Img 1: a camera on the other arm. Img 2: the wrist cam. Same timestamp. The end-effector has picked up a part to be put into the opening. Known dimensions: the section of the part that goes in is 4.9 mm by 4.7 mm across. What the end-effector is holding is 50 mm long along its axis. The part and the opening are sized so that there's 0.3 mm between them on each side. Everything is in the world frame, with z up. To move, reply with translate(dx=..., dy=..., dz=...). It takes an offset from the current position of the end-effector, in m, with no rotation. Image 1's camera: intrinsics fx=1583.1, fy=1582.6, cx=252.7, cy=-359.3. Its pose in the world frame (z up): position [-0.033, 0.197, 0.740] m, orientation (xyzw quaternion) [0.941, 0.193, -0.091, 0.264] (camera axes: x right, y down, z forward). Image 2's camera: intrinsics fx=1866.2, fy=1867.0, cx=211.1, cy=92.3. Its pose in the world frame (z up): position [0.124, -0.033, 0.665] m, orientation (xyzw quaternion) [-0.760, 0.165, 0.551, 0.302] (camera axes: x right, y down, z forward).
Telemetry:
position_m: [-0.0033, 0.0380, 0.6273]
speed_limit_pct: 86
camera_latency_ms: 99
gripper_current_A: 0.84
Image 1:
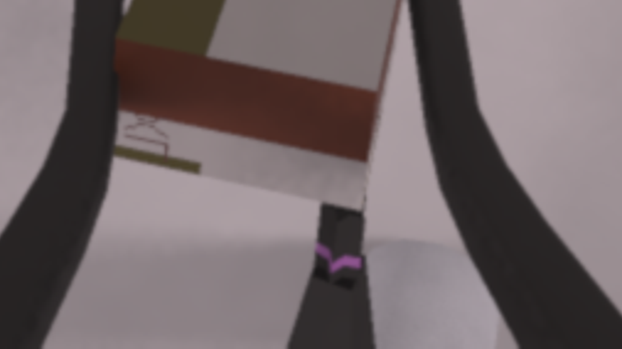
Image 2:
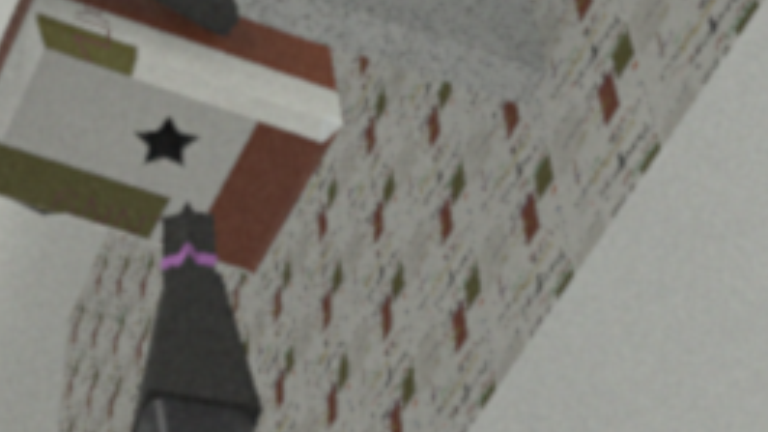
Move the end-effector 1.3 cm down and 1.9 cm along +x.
translate(dx=0.0190, dy=0.0000, dz=-0.0130)
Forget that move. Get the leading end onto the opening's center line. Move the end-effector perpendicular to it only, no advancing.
translate(dx=-0.0050, dy=-0.0014, dz=0.0002)
